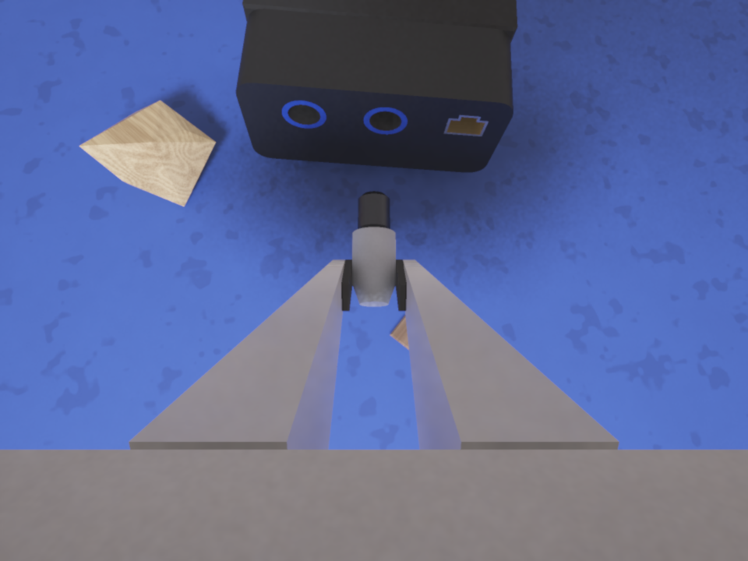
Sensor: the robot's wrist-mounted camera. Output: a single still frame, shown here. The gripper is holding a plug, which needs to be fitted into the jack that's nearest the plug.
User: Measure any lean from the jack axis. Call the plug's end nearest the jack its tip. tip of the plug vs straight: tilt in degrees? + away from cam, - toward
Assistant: -4.6°
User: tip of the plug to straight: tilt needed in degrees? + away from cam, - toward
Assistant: +4.6°
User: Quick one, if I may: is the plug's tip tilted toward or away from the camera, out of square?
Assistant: Toward
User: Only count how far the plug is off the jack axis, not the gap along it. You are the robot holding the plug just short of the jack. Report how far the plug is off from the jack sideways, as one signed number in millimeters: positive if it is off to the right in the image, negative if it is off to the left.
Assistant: -2.7 mm
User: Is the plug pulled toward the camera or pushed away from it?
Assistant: pushed
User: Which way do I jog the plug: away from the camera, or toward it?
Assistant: toward
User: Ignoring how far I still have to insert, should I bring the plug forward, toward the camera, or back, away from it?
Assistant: I should bring it forward.
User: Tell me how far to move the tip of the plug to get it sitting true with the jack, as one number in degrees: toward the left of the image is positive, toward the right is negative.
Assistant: -2.9°
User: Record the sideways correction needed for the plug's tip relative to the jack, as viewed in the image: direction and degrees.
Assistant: Right, 2.9°
